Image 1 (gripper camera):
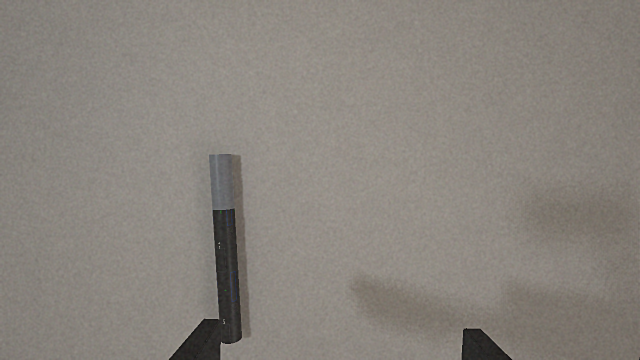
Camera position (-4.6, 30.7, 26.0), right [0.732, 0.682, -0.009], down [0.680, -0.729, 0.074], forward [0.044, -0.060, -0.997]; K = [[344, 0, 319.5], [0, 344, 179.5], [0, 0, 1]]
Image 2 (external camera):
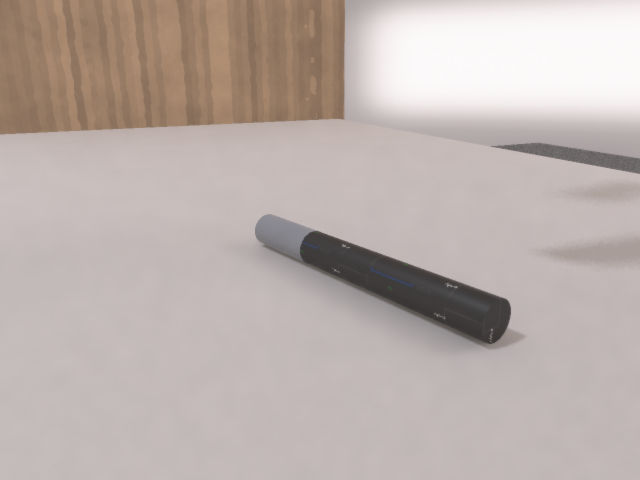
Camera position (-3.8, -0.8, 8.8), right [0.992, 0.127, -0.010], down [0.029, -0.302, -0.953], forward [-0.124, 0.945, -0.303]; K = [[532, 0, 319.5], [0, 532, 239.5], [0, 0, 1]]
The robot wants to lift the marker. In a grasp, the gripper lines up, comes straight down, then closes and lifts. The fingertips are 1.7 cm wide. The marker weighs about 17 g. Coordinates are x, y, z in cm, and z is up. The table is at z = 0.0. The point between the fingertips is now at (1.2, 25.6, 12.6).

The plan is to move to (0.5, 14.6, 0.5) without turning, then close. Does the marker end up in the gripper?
No
